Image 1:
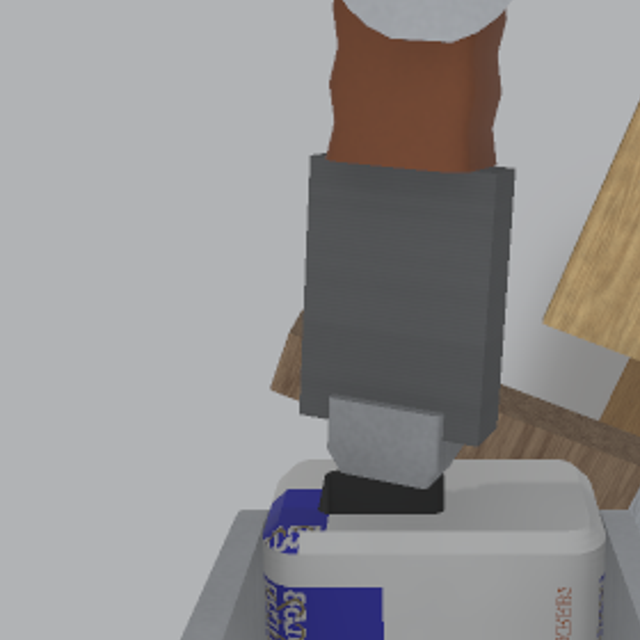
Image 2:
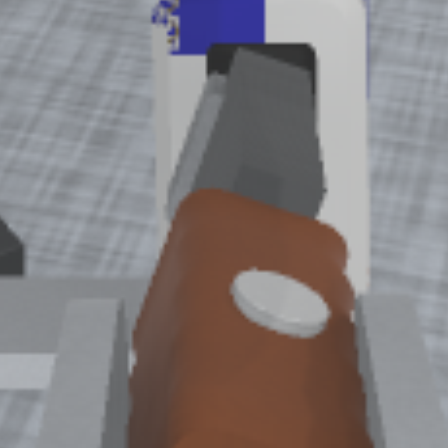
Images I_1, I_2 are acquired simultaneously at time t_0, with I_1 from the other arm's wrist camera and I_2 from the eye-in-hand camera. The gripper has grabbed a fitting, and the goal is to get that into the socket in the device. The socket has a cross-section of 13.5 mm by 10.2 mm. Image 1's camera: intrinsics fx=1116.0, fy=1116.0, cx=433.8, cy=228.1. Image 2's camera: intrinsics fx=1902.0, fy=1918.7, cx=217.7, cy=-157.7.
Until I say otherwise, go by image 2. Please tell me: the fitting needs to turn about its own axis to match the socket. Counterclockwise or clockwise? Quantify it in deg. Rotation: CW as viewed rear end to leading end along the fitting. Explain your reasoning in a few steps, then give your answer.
Across its leading end, its midline runs from (197, 127) to (274, 152)
Matched to the socket, that would run from (195, 141) to (276, 139)
So it's rolled about 20° clockwise
Final answer: 20° counterclockwise

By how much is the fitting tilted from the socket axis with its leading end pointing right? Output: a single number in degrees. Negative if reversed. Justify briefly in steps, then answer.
Leading end at (235, 140)
50 mm back along its center line: (241, 397)
If it were straight, that would be at (181, 356)
The difference has a component of 68.1 px right
At about 14.42 px/mm, that's 68.1 / 14.42 = 4.7 mm
Its rear end leans asin(4.7 / 50) = 5° that way, so its leading end points left
Final answer: -5

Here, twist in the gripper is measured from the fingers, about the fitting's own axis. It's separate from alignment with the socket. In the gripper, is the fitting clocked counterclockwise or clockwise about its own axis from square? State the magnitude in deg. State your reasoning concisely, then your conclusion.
Across its leading end, its midline runs from (197, 127) to (274, 152)
Square in the fingers, that would run from (195, 141) to (276, 139)
So it's rolled about 20° clockwise
Final answer: 20° clockwise

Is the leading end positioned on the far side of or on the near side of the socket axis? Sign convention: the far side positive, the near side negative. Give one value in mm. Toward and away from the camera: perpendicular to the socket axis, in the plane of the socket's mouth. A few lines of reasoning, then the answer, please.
Image 2: leading end at (235, 140), socket at (261, 113)
Image 1: leading end at (395, 468), socket at (383, 491)
Let g be the gap along the axis, d the offset away from image 2's camera, and s the offset to the right in image 2
s ≈ -1.8 mm
In image 2 it looks 3.0 mm out along the axis: 0.29 g + 0.96 d + 0.02 s = 3.0
In image 1 it looks 2.4 mm out along the axis: 0.89 g - 0.13 d + 0.44 s = 2.4
Solving: g = 3.9 mm, d = 2.0 mm
Final answer: +2.0

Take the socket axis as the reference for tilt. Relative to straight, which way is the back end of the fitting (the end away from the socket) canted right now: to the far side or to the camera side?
Far side

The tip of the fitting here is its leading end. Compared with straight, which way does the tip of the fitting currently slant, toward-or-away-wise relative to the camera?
Toward the camera

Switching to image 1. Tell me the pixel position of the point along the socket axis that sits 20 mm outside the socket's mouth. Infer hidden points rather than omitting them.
(381, 324)

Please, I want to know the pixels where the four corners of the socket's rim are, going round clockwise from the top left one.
(328, 471), (441, 471), (442, 513), (319, 513)

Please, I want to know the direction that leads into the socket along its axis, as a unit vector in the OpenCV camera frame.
[0.00, 0.97, 0.24]

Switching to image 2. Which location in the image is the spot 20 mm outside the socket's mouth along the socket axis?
(247, 179)

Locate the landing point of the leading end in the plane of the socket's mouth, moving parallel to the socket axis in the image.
(238, 128)

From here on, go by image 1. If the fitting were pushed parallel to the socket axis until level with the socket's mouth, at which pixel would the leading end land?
(395, 500)

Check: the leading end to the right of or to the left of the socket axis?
Right

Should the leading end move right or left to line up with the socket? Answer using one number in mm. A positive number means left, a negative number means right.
+1.4
